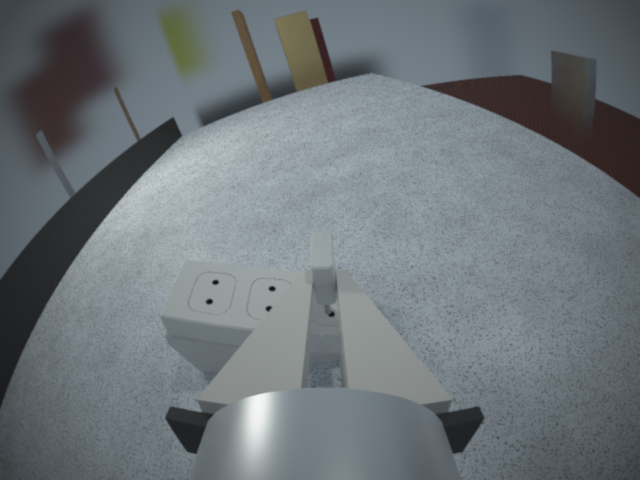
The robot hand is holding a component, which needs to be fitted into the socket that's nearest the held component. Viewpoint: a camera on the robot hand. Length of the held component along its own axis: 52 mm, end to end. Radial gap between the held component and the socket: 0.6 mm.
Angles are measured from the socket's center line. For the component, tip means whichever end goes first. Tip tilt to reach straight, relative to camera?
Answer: 3° toward the camera.

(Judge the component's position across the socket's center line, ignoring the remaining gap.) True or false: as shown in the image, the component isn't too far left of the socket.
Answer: False

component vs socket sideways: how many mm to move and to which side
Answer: 2 mm, right

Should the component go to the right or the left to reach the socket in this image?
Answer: The right

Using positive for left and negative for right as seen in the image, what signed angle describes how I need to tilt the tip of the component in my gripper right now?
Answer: 13°
